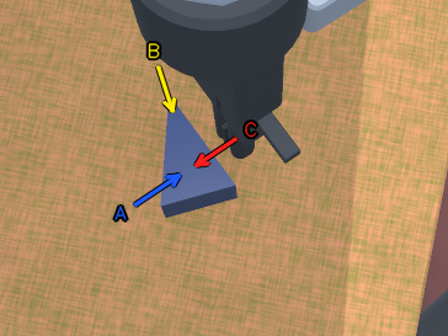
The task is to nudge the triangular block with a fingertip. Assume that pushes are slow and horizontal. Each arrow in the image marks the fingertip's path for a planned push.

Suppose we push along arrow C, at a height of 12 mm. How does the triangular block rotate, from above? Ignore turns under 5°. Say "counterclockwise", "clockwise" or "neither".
neither
